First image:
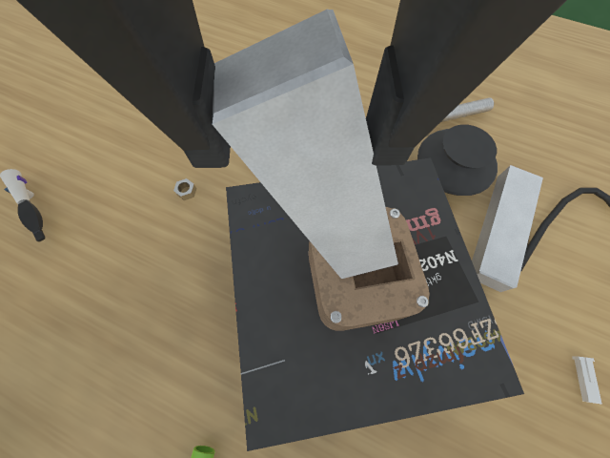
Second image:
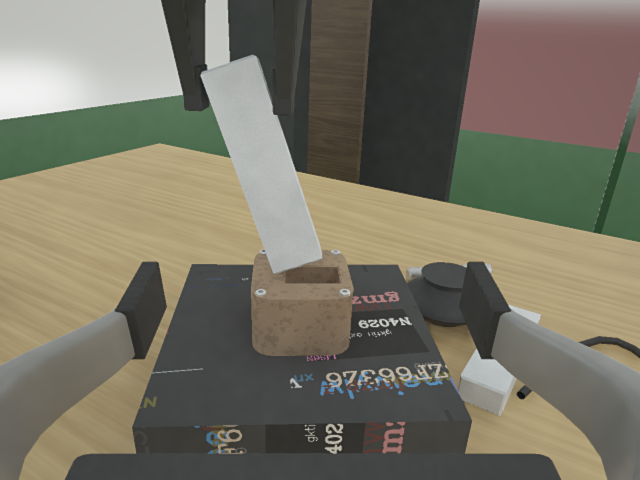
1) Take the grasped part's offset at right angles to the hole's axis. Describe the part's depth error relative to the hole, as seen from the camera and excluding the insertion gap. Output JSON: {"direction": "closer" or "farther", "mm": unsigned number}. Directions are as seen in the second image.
{"direction": "farther", "mm": 3.7}
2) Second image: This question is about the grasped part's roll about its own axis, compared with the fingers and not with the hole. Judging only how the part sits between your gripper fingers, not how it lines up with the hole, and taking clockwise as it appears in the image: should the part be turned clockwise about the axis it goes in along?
Yes
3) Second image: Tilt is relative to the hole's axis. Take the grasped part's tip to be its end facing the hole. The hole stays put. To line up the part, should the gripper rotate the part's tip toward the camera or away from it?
Rotate the tip 7° away from the camera.
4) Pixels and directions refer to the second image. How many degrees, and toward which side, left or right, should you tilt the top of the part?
19 degrees, right
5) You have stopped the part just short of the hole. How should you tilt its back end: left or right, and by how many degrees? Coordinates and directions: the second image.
Right, 19°
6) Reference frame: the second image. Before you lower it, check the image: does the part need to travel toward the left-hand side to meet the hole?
No
